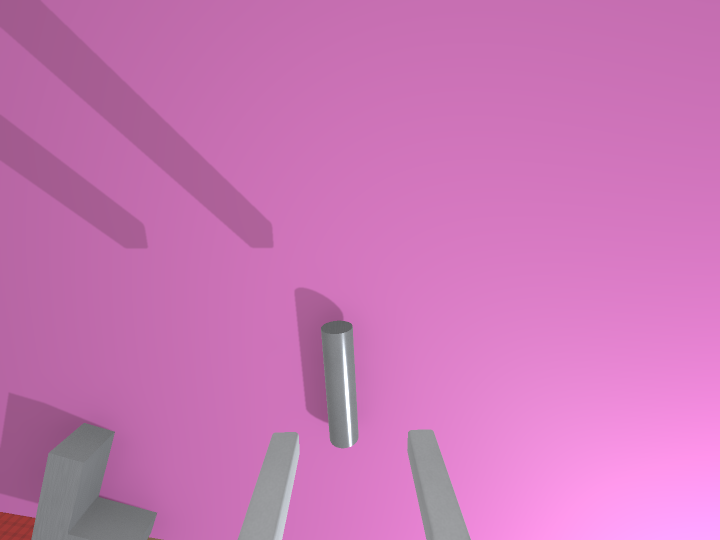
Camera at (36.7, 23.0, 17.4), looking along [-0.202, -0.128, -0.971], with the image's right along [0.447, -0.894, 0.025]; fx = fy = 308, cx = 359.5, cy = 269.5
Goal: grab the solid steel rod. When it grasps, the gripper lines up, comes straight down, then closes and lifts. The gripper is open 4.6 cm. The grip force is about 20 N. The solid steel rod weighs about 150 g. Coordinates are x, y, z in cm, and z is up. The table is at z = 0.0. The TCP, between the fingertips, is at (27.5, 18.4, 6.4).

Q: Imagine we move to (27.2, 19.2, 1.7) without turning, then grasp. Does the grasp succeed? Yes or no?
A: No

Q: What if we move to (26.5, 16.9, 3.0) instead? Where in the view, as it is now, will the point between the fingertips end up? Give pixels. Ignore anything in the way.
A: (370, 417)

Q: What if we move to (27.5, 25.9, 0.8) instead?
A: (235, 318)
